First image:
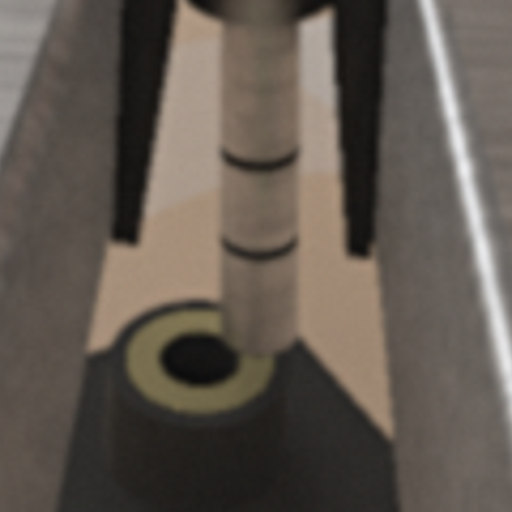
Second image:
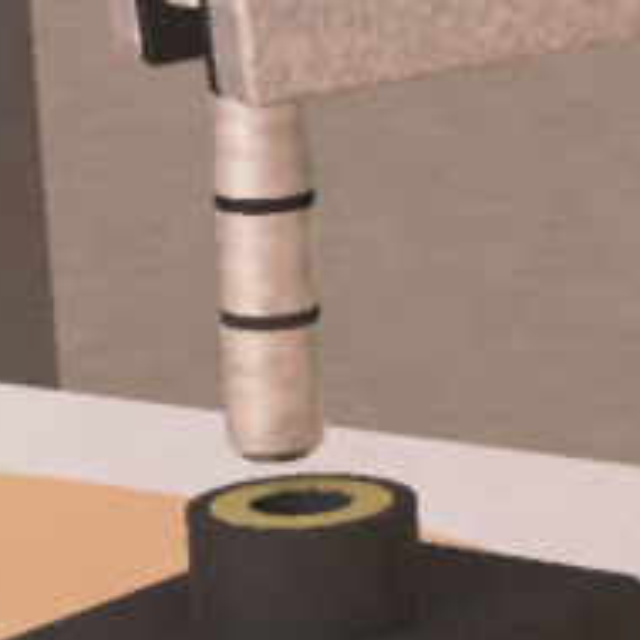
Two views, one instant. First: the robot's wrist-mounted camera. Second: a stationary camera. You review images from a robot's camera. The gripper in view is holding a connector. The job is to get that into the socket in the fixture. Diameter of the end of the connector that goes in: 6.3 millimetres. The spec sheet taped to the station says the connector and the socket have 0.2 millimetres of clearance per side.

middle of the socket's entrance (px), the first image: (199, 359)
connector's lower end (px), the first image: (258, 338)
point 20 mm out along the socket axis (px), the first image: (210, 131)
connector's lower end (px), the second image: (276, 453)
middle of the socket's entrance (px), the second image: (301, 502)
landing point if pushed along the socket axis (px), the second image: (278, 486)
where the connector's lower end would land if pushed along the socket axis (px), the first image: (257, 363)

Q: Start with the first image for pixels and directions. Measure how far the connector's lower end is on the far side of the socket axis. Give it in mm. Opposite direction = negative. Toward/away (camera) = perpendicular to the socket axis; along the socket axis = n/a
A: 0

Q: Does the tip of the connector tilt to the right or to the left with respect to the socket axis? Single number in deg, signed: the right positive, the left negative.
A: +2

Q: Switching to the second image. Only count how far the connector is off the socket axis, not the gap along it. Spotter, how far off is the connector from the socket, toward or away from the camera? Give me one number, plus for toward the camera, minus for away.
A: -4 mm
